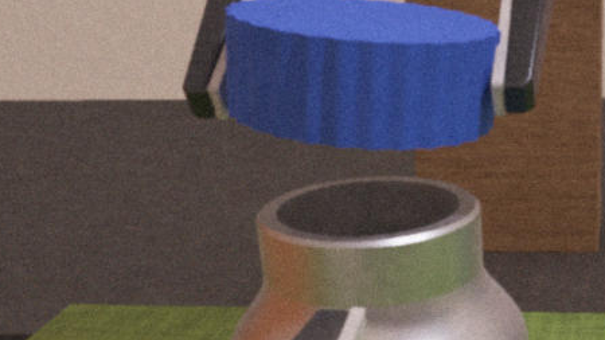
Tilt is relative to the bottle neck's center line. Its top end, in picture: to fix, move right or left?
left
